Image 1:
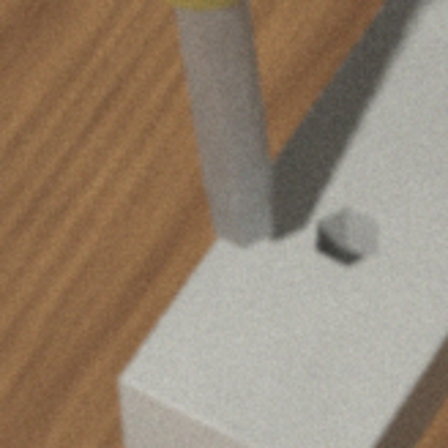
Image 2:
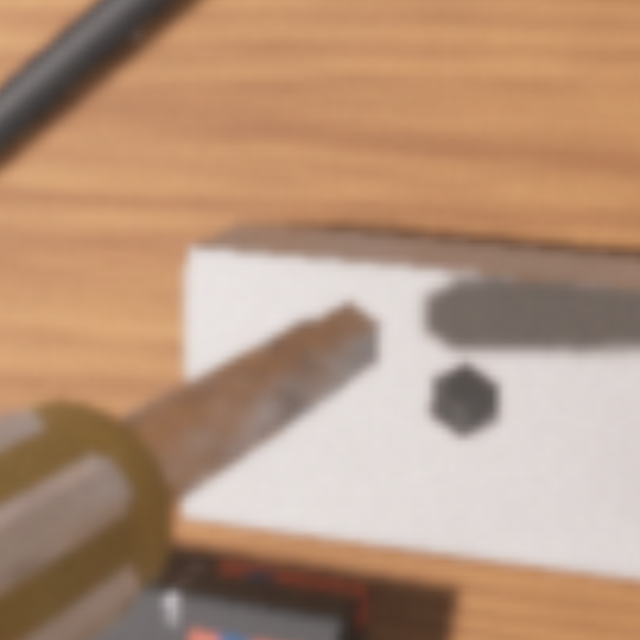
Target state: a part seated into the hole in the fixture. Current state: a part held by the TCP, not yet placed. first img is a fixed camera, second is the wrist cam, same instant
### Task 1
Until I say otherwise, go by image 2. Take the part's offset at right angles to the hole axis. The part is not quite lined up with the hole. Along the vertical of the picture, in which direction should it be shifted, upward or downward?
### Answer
Downward
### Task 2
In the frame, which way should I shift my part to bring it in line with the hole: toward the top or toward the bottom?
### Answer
bottom
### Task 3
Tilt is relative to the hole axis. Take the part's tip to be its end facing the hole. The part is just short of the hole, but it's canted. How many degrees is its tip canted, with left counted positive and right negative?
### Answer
-5.1°
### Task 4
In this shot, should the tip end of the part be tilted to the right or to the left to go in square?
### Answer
It should be tilted to the left.
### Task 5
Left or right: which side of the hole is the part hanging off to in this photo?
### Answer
left
